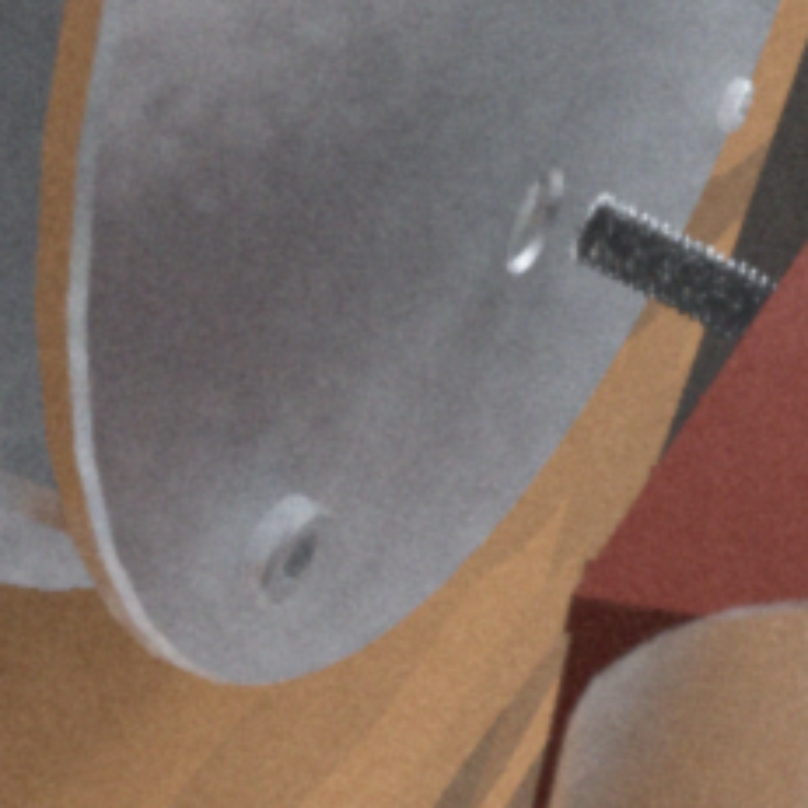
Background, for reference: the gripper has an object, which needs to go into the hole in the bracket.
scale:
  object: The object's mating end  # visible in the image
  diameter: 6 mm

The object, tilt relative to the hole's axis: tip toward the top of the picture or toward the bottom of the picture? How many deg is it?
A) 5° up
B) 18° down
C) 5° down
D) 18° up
A
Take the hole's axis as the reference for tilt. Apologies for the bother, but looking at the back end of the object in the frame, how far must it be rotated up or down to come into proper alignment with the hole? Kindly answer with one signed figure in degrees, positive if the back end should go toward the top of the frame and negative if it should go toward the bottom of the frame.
+5°
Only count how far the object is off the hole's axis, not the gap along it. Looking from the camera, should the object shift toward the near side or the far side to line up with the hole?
Near side
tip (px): (589, 225)
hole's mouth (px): (535, 221)
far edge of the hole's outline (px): (549, 226)
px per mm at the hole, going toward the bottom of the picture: 13.1
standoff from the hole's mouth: 4 mm
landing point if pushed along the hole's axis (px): (547, 207)
